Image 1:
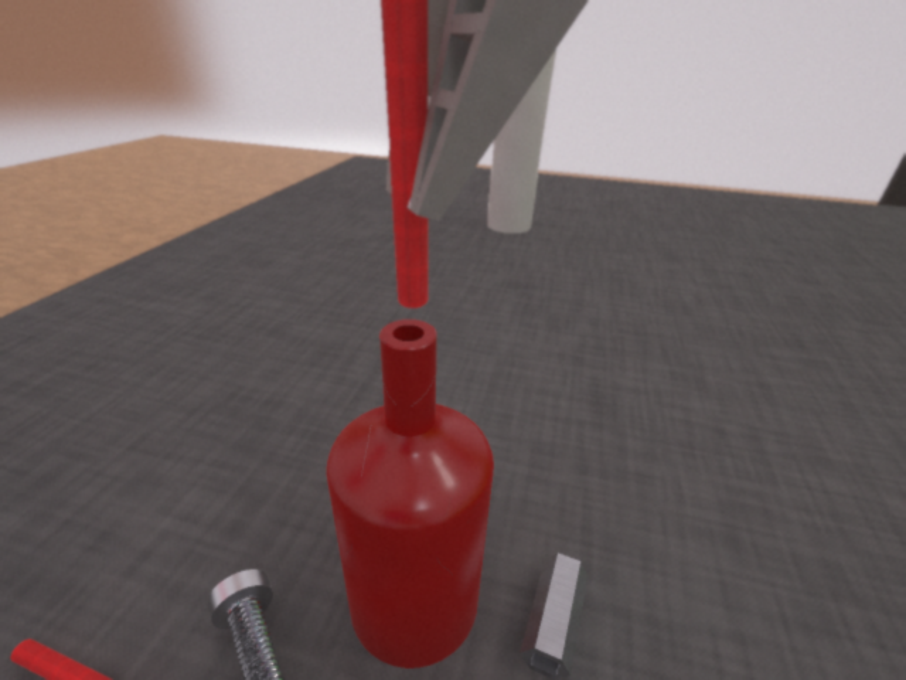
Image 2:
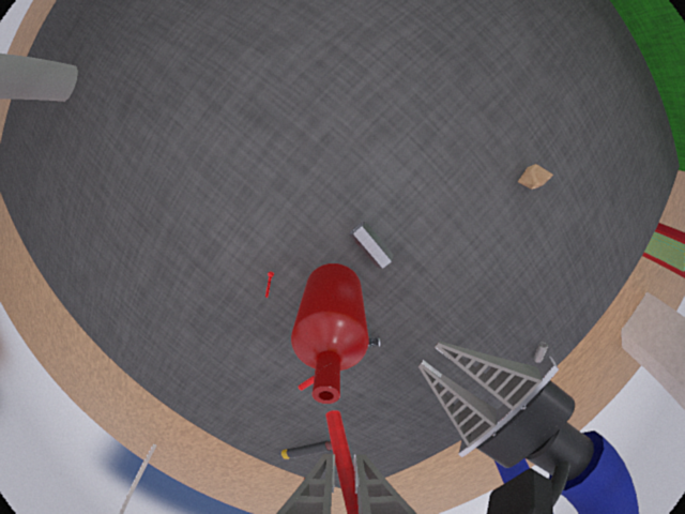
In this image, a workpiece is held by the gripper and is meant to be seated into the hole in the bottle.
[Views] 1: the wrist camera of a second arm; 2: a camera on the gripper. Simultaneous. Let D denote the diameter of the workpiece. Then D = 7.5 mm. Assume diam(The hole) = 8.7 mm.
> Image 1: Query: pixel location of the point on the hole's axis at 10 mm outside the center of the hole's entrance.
(407, 300)
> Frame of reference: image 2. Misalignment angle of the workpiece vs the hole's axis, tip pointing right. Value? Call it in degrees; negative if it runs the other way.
-11
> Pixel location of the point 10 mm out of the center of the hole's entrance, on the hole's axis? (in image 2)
(325, 409)
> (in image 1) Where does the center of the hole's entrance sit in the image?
(408, 333)
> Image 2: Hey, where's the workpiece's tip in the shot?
(333, 414)
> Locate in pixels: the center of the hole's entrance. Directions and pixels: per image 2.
(326, 395)
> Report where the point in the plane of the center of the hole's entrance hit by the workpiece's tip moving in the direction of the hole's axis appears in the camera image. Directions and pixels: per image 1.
(413, 340)
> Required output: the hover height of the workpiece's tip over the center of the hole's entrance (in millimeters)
12.6 mm
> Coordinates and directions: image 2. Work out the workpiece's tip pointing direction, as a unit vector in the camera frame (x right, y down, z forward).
[-0.19, -0.41, 0.89]
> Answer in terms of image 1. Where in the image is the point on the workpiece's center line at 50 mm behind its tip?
(406, 73)
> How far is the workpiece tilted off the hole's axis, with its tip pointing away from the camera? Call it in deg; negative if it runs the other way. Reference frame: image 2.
-5
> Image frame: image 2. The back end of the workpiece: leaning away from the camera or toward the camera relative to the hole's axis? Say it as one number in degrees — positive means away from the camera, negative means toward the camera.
5
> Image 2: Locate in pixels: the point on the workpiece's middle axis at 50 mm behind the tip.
(354, 505)
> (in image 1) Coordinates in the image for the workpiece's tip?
(413, 298)
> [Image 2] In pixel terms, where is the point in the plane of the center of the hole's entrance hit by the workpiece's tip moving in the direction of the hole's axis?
(333, 396)
